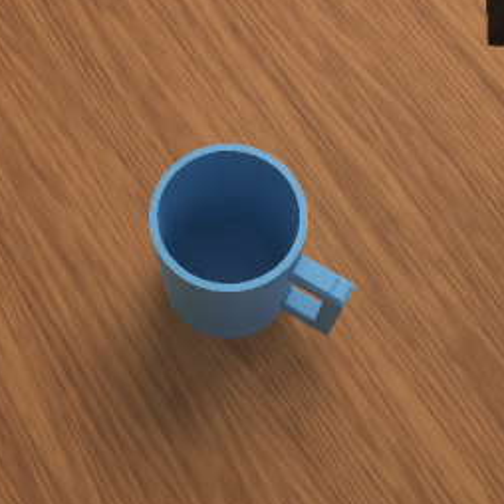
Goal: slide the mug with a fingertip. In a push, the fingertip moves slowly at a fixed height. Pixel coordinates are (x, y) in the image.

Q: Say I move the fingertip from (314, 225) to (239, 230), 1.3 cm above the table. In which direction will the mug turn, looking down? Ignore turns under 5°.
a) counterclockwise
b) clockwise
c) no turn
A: a
